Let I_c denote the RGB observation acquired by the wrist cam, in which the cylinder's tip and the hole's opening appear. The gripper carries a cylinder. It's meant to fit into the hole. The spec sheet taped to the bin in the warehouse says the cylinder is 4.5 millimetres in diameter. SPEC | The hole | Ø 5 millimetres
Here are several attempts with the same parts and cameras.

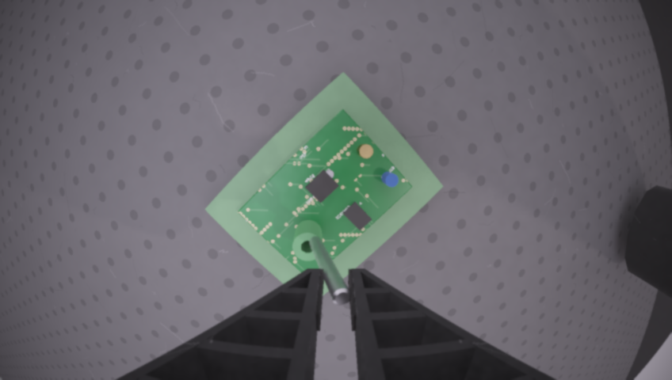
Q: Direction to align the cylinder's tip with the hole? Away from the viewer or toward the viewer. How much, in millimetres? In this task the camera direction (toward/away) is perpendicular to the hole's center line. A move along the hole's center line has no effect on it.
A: away, 3 mm
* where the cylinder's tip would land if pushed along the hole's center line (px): (315, 239)
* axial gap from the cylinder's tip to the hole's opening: 2 mm

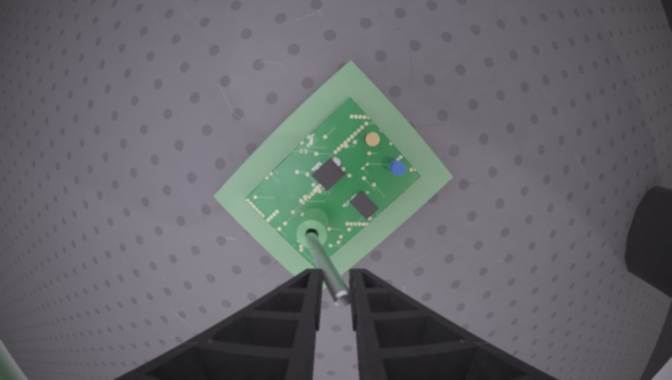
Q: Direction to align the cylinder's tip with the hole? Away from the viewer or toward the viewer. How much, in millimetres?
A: 0 mm
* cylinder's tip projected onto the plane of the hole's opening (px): (311, 234)
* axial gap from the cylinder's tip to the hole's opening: 4 mm

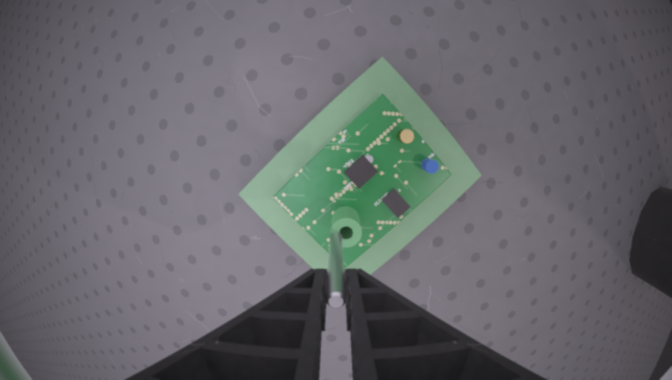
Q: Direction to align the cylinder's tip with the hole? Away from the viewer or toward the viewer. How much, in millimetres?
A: toward, 1 mm
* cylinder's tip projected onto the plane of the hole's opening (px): (336, 236)
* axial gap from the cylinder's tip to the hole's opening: 0 mm

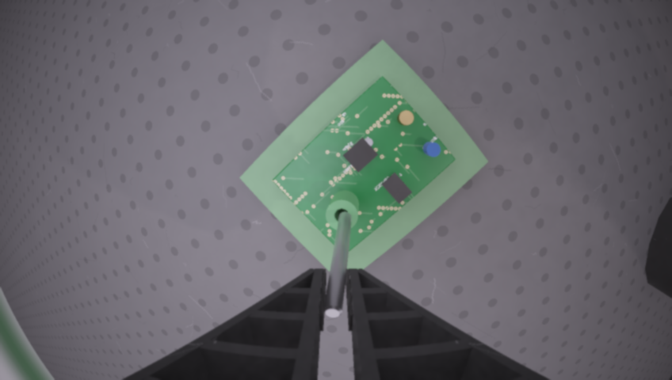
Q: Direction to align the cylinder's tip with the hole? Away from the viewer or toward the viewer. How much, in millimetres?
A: 0 mm
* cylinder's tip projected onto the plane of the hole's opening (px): (345, 215)
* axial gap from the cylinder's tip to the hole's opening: 1 mm

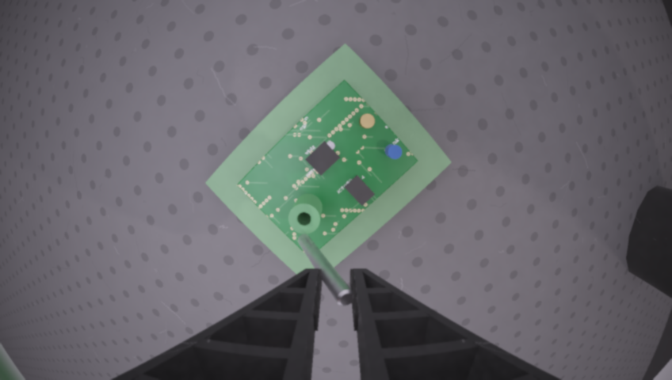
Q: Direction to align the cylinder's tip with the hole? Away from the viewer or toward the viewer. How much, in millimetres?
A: toward, 7 mm
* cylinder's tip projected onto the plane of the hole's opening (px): (304, 237)
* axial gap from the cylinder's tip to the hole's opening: 2 mm

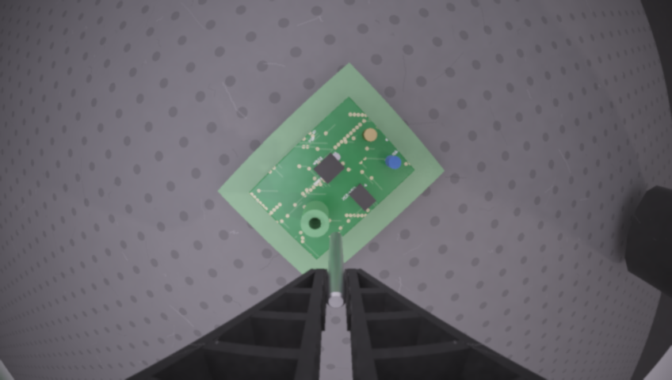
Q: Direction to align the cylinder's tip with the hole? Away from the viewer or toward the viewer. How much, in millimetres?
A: toward, 2 mm
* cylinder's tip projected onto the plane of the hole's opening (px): (334, 228)
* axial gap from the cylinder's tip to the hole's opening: 10 mm
